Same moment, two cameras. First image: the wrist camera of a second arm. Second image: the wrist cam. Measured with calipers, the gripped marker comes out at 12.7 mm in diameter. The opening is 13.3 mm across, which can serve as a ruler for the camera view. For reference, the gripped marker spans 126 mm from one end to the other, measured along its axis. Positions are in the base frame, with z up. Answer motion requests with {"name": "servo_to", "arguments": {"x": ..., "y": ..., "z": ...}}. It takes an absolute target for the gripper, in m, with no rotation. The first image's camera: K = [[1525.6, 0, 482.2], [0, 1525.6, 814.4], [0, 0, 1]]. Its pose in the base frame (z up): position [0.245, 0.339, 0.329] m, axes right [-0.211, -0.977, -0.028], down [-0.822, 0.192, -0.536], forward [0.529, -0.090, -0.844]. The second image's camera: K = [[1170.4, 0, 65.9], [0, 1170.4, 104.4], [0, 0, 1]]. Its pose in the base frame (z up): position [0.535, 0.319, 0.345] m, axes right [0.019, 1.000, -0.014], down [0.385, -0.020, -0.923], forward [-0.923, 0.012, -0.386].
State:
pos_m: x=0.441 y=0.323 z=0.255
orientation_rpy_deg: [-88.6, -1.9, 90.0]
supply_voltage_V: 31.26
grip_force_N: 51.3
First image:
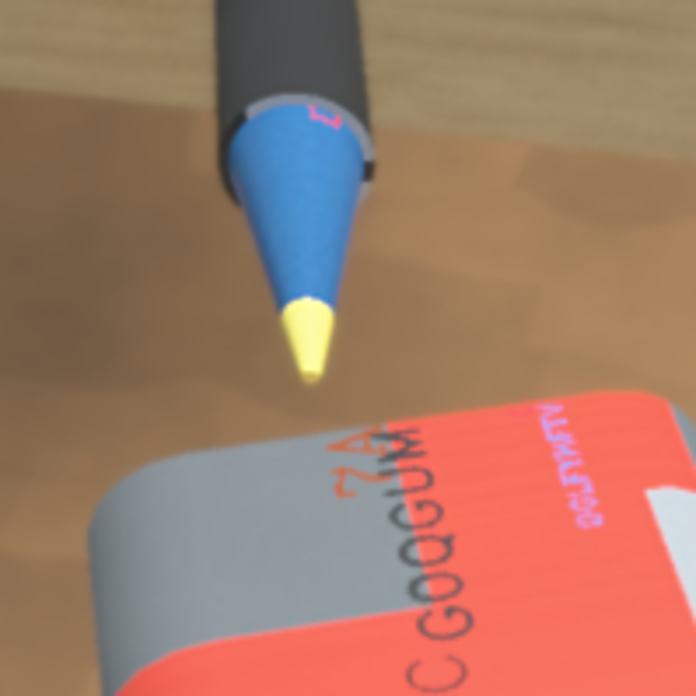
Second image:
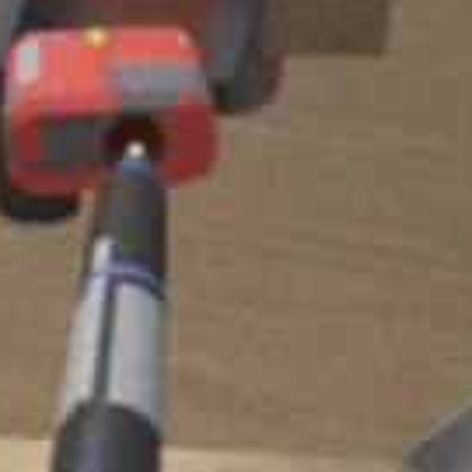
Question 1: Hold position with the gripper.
{"name": "servo_to", "arguments": {"x": 0.441, "y": 0.323, "z": 0.255}}
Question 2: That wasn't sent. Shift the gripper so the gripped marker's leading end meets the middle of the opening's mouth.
{"name": "servo_to", "arguments": {"x": 0.430, "y": 0.323, "z": 0.251}}
